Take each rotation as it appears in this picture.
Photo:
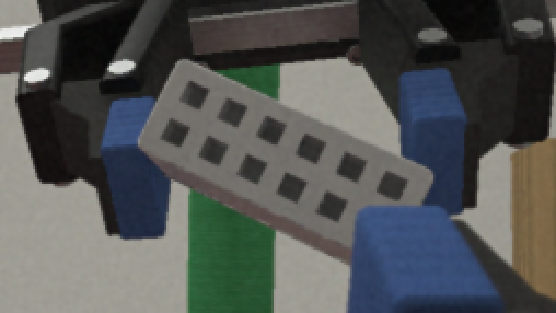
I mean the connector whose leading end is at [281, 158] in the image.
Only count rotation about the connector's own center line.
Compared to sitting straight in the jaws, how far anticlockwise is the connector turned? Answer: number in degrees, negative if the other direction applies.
-30
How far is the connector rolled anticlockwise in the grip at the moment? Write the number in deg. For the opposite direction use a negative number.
-30
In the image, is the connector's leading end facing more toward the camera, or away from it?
toward
